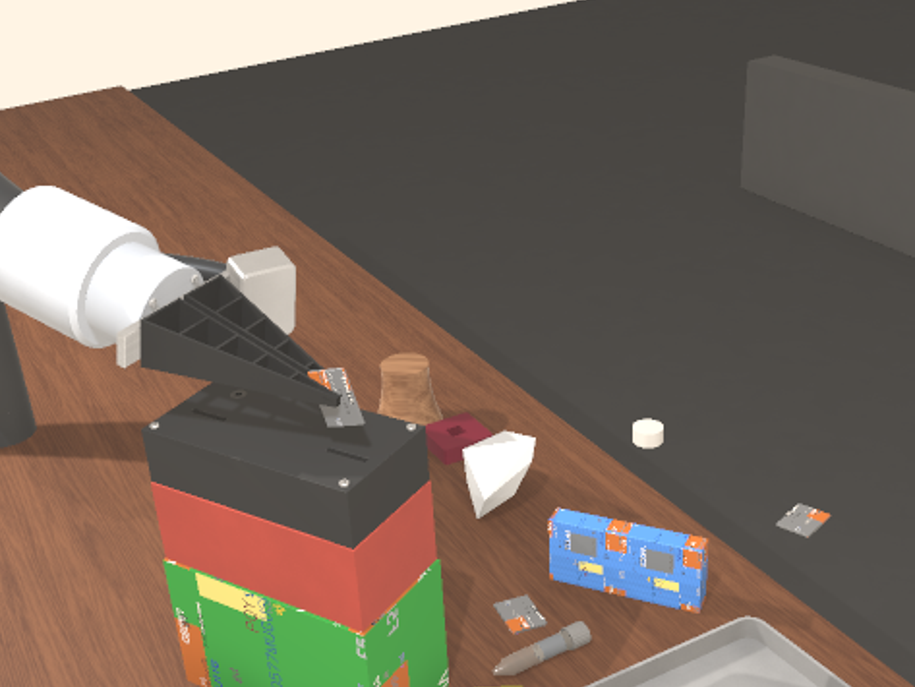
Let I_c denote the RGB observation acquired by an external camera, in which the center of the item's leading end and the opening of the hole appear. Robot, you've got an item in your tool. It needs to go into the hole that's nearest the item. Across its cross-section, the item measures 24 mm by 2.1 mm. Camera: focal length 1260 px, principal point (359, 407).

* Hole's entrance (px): (347, 454)
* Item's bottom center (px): (346, 425)
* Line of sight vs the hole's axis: 59°
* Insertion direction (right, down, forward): [0.09, 0.87, 0.48]
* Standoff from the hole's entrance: 16.7 mm
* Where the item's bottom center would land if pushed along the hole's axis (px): (349, 452)
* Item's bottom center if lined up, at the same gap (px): (344, 427)

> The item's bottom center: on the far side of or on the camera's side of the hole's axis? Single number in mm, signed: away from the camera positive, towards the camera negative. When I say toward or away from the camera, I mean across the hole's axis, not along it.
+1.5

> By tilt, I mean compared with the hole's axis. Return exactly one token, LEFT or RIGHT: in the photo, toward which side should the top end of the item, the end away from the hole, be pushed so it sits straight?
RIGHT

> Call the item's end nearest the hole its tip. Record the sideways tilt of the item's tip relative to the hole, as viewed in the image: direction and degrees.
Right, 14°

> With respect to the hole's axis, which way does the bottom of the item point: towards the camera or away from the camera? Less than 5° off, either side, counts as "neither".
Towards

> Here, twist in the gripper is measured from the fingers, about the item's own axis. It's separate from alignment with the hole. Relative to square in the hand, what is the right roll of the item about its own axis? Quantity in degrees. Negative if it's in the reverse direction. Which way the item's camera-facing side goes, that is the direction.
0
